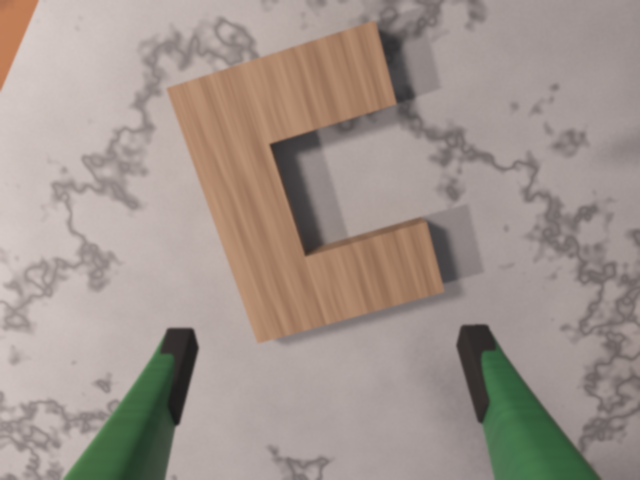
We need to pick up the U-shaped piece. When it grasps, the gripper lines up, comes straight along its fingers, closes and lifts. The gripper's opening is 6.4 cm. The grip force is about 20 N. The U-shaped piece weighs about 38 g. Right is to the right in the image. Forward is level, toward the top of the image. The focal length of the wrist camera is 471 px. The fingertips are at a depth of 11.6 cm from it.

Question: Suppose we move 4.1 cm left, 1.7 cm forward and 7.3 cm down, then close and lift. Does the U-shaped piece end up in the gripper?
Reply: Yes.

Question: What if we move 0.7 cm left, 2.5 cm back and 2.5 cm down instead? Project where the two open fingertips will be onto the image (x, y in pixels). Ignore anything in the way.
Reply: (201, 376) and (408, 374)

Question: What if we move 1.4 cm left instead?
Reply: (140, 337) and (400, 334)
